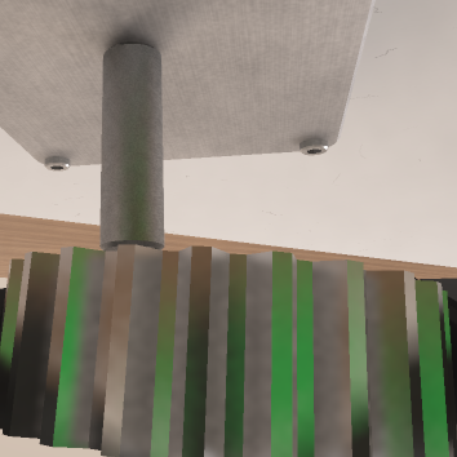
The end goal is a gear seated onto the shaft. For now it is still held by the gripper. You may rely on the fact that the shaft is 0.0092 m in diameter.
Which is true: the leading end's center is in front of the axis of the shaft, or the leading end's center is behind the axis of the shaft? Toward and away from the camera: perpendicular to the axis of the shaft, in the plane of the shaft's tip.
In front
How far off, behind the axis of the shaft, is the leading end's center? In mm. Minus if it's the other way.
-7.6
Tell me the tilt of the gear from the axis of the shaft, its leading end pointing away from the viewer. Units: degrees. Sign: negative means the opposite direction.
-1
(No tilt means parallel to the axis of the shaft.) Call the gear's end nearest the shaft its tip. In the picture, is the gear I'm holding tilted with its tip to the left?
No
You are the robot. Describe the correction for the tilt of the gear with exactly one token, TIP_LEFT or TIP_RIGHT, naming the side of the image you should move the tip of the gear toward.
TIP_LEFT
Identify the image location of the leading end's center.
[216, 284]
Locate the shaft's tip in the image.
[132, 250]
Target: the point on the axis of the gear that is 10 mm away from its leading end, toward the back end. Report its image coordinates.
[213, 367]
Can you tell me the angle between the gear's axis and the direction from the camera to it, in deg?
83
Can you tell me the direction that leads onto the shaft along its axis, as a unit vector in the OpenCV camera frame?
[0.01, -0.94, 0.33]
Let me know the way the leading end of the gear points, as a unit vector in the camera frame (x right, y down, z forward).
[0.08, -0.95, 0.31]
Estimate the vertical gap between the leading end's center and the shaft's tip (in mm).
5.8
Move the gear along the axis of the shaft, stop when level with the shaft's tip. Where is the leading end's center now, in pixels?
[214, 239]
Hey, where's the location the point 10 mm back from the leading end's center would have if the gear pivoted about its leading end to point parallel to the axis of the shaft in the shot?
[219, 367]
